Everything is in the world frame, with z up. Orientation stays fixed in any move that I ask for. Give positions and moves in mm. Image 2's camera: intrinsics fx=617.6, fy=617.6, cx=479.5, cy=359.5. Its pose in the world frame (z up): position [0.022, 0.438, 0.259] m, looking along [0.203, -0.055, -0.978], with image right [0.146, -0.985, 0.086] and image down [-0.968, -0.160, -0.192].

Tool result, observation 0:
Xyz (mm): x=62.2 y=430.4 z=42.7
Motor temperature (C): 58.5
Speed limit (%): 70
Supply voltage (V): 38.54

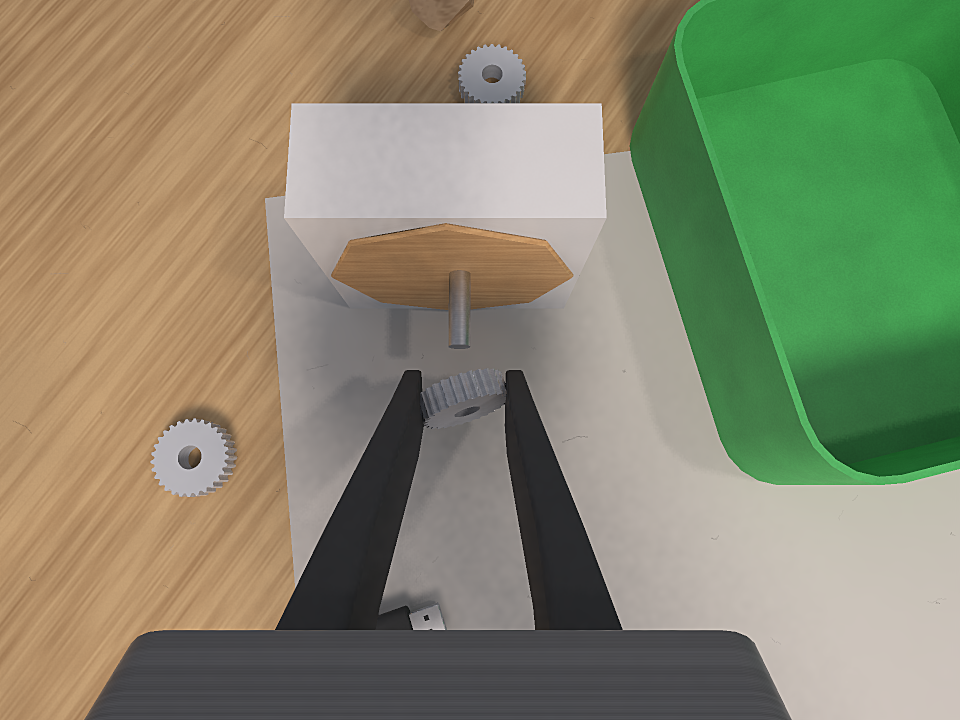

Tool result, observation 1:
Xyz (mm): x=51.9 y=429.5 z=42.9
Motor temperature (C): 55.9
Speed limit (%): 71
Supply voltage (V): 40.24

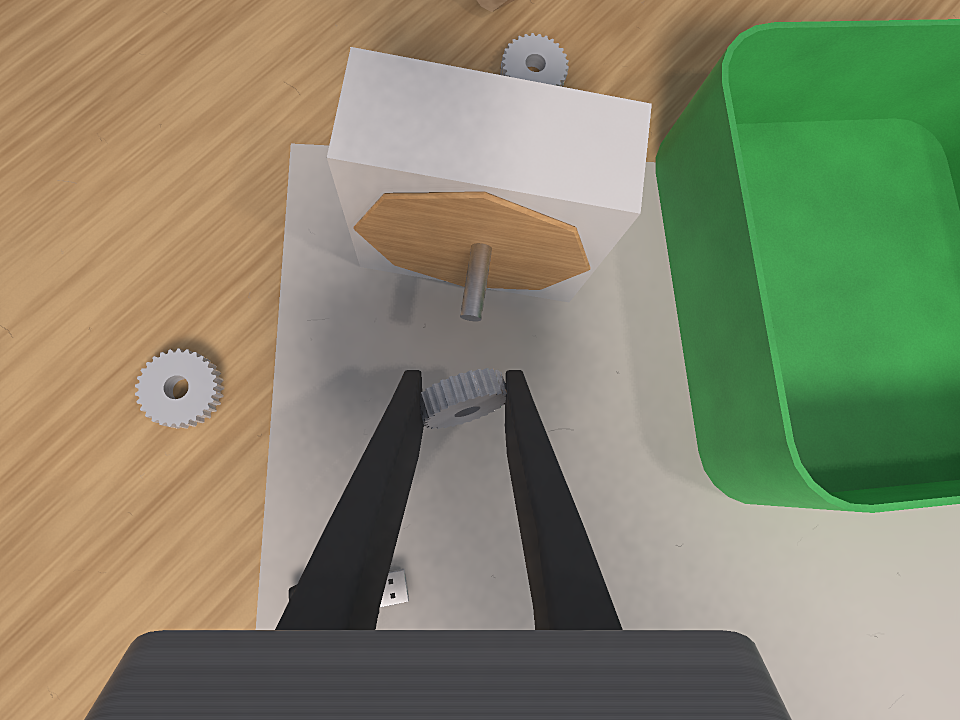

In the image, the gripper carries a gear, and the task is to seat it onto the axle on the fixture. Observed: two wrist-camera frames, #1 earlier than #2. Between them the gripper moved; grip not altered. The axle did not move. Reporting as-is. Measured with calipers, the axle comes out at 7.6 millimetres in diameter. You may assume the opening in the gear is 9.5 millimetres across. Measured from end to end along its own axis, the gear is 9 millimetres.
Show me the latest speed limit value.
71%

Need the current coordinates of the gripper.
x=51.9 y=429.5 z=42.9

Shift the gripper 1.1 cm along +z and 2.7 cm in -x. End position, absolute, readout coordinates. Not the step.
x=24.9 y=429.5 z=53.9

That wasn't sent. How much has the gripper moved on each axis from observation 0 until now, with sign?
x=-10.3 y=-0.9 z=0.2
